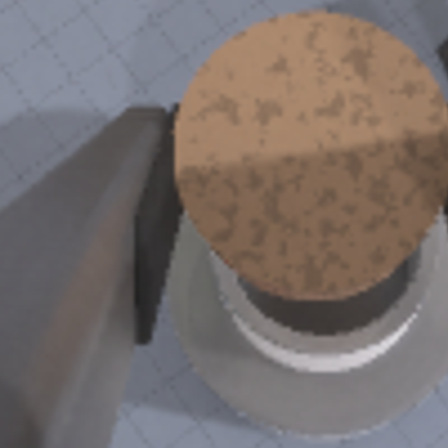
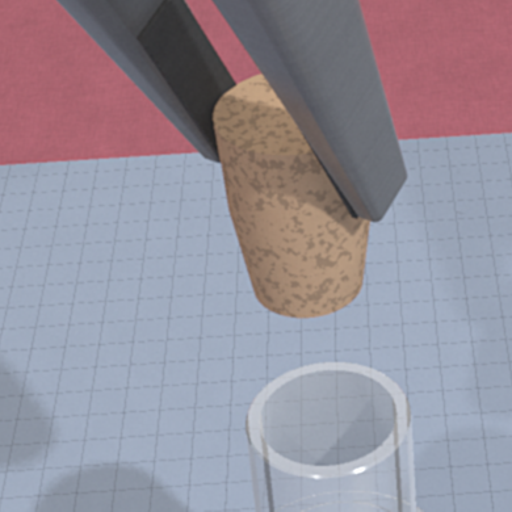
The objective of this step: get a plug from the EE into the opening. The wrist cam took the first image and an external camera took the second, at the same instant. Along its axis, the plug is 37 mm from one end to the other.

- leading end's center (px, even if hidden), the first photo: [313, 206]
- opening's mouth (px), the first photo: [324, 237]
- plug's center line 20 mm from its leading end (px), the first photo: [313, 177]
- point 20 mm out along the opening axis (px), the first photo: [325, 215]
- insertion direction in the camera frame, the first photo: [0.00, 0.24, 0.97]
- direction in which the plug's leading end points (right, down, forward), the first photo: [0.00, 0.24, 0.97]
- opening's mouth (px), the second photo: [328, 416]
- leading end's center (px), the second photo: [308, 282]
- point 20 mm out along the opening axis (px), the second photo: [321, 334]
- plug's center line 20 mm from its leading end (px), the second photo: [300, 191]
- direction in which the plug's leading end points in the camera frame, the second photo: [0.04, 0.86, 0.51]
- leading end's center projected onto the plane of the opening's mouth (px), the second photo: [320, 415]
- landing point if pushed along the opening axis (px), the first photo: [313, 241]

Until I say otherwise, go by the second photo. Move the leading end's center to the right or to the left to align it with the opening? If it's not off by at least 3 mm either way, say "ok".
ok

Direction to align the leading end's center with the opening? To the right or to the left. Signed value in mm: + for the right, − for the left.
1.5
